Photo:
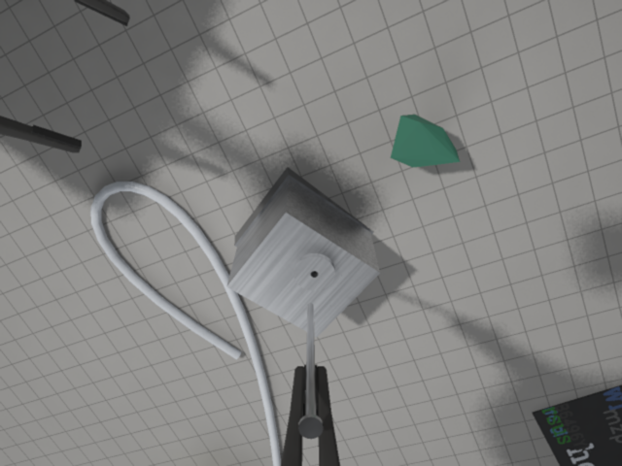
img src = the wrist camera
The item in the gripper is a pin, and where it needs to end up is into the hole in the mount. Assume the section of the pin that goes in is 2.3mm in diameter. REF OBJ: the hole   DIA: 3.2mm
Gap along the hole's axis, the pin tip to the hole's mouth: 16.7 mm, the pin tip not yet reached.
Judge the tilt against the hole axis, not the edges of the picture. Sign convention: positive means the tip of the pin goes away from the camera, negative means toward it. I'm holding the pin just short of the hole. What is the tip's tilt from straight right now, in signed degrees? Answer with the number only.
17.8

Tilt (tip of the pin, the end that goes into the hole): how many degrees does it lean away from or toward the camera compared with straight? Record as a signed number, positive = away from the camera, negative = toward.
17.8°

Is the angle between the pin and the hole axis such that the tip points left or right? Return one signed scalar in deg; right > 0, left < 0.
-0.2

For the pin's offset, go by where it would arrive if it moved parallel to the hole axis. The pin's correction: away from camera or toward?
Toward the camera.

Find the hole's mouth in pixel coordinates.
(314, 274)

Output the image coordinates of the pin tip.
(310, 302)

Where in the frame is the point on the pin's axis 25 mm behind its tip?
(310, 330)

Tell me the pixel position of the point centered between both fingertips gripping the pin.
(310, 372)

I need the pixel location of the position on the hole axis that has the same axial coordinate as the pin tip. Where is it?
(314, 300)

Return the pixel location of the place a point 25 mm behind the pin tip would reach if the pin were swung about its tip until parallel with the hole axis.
(310, 351)

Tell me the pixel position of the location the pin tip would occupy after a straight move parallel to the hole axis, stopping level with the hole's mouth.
(310, 276)
